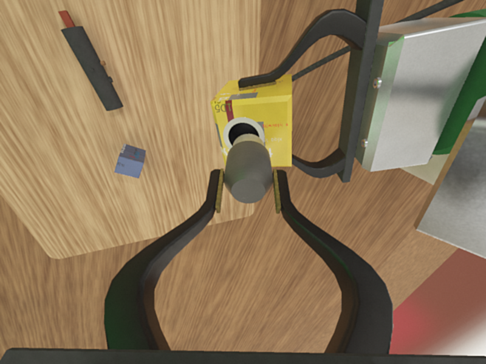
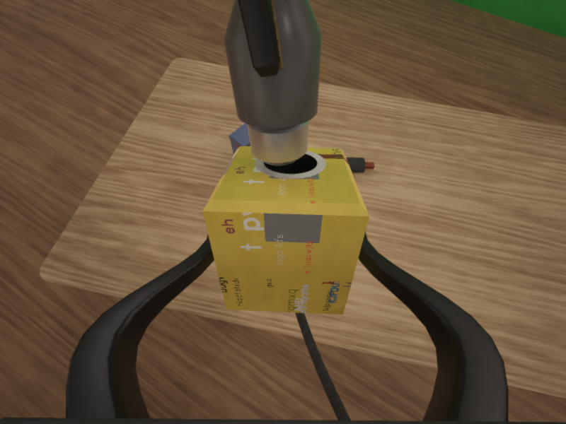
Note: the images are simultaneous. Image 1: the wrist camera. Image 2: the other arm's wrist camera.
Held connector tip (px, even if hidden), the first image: x=248, y=145
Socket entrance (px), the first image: x=243, y=137
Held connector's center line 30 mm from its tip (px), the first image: x=248, y=180
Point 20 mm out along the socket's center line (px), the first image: x=236, y=156
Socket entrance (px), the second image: x=290, y=162
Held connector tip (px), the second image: x=279, y=154
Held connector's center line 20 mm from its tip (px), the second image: x=275, y=86
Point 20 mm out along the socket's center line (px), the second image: x=291, y=97
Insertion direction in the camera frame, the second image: [-0.01, 0.81, 0.59]
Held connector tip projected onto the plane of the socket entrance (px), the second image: x=280, y=165
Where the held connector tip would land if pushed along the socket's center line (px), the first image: x=249, y=142

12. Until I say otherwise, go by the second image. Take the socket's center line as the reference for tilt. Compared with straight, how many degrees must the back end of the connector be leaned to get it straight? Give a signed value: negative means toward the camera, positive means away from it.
+8°

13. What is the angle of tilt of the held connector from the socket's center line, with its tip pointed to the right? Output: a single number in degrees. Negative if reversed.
2

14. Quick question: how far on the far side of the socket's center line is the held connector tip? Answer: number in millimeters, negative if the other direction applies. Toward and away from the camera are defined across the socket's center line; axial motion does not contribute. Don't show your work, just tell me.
-2.8

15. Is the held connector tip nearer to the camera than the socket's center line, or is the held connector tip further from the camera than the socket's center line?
Nearer
